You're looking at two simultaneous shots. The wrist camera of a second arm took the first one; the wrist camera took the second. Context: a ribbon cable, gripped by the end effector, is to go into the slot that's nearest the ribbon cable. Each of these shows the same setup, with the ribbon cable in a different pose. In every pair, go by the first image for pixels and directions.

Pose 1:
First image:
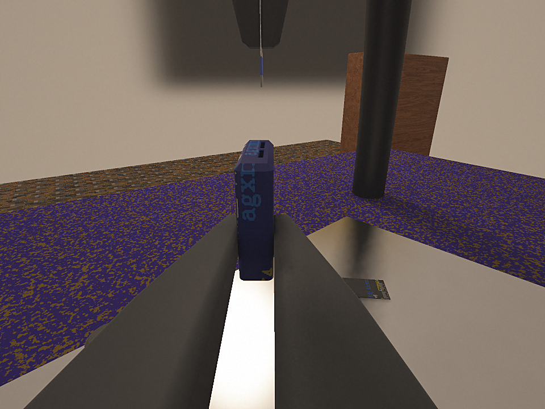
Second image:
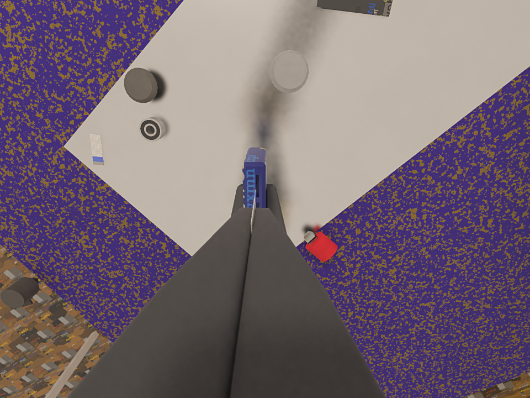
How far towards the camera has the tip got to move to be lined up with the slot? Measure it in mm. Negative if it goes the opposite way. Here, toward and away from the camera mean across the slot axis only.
0.0

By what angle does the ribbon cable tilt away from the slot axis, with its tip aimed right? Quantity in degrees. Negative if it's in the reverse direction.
0

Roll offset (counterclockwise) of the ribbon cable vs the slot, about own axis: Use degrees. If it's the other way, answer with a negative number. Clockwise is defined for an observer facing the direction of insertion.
0

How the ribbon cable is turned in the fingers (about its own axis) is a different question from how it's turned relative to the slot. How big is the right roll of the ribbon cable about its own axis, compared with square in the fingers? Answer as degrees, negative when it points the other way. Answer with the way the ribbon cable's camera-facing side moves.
0

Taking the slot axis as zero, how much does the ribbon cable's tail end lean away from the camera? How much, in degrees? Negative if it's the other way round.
0

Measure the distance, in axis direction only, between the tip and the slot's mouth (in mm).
22.1 mm

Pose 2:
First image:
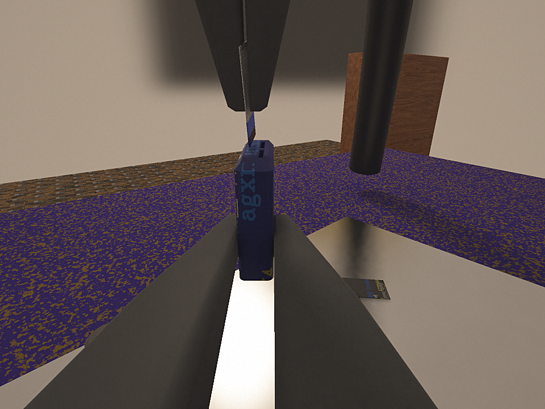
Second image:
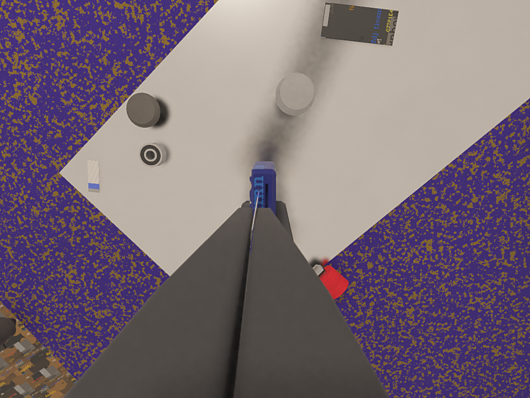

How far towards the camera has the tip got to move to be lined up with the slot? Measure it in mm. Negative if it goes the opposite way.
0.0

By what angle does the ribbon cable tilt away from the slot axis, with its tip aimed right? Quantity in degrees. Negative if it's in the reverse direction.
3

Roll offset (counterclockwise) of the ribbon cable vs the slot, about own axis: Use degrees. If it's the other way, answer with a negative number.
-8

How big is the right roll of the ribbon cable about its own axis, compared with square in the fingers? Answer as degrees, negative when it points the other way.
-8

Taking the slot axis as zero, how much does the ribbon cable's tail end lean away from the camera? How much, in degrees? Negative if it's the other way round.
-15

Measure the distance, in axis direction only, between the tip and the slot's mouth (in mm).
1.8 mm
